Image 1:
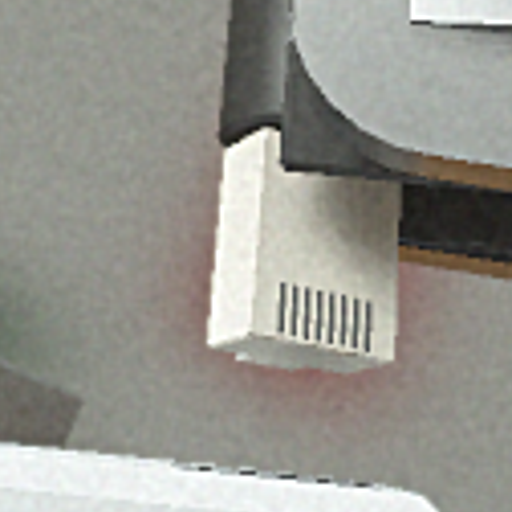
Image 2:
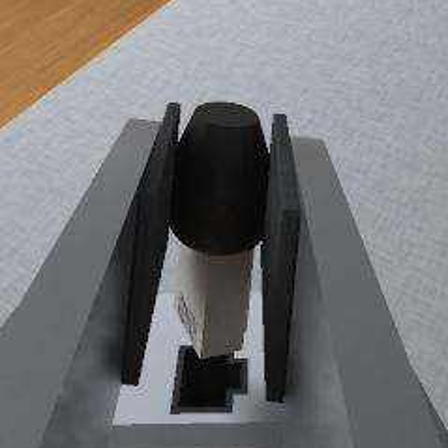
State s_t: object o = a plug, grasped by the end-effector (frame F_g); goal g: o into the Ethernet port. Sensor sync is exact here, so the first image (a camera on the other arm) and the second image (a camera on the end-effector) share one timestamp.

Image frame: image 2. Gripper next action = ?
Tilt the plug's tail end 8° to the left, pivoting on its tip. Roll it 25° clockwise, as seen from its tail end. Shift the plug 0.6 mm to the left and 1.4 mm further from the camera. Then slide it straight in.
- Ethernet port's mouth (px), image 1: (272, 476)
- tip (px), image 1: (300, 356)
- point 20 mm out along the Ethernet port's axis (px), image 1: (295, 184)
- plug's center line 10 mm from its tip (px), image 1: (308, 217)
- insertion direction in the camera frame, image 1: [-0.10, 0.94, -0.33]
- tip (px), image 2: (206, 329)
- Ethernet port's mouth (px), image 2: (204, 377)
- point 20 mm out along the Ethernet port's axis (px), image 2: (199, 245)
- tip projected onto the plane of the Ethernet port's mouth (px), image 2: (208, 383)
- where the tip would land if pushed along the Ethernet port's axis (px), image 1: (291, 478)
